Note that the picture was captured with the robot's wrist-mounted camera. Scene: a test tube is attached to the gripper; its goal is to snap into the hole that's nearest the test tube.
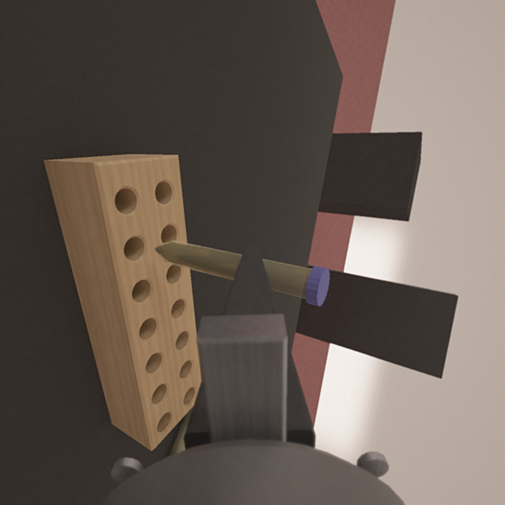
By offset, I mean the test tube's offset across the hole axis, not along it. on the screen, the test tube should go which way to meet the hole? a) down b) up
a

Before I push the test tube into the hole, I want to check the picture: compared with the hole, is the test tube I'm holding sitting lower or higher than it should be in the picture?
higher

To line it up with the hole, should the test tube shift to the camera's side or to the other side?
the camera's side
